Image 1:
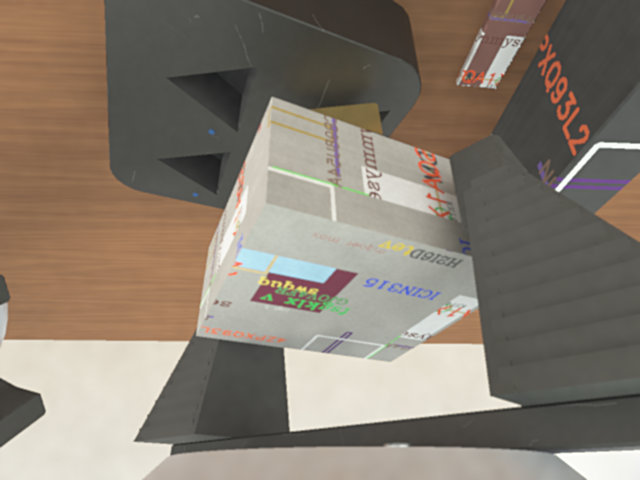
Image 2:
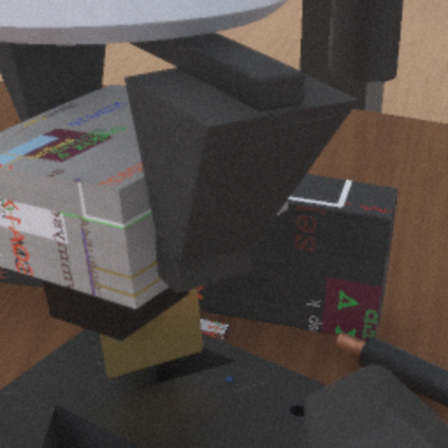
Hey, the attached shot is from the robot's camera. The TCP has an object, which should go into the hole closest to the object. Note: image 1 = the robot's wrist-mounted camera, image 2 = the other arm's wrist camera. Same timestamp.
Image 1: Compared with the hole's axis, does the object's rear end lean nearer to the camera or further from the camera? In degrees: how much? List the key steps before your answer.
If it were straight, the object would be seen about 45° from end-on
It's seen about 40° from end-on
Its rear end leans 45 - 40 = 5° nearer to the camera, so its tip points further from the camera
Answer: 5° nearer
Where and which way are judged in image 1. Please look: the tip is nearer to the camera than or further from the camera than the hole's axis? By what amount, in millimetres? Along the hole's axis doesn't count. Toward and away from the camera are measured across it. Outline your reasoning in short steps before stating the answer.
Image 1: tip at (334,126), hole at (348,132)
Image 2: tip at (146,351), hole at (178,358)
Let g be the gap along the axis, d the offset away from image 1's camera, and s the offset to the right in image 1
s ≈ -4.6 mm
In image 1 it looks -2.3 mm out along the axis: 0.72 g + 0.7 d + 0.02 s = -2.3
In image 2 it looks -8.7 mm across the axis (right is positive): 0.98 d + 0.19 s = -8.7
Solving: g = 4.7 mm, d = -8.0 mm
Answer: 8.0 mm nearer
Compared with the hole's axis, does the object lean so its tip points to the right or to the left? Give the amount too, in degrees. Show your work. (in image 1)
Tip at (334,126)
50 mm back along its center line: (344,258)
If it were straight, that would be at (337,268)
The difference has a component of 7.3 px to the right
At about 3.96 px/mm, that's 7.3 / 3.96 = 1.8 mm
Its rear end leans asin(1.8 / 50) = 2° that way, so its tip points to the left
Answer: 2° left
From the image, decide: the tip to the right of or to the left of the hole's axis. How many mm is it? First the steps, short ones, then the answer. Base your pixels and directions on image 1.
Tip at (334,126), hole at (348,132)
Gap along the axis ≈ 4.6 mm
Pushed straight in, it lands at (333,115)
Its miss has a component of 13.9 px to the left
Scale that way ≈ 3.04 px/mm
Offset = 13.9 / 3.04 = 4.6 mm
Answer: 4.6 mm left
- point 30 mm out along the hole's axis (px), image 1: (351,206)
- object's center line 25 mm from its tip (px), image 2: (134,269)
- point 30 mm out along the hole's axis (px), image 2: (177,263)
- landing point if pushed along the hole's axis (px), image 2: (147,365)
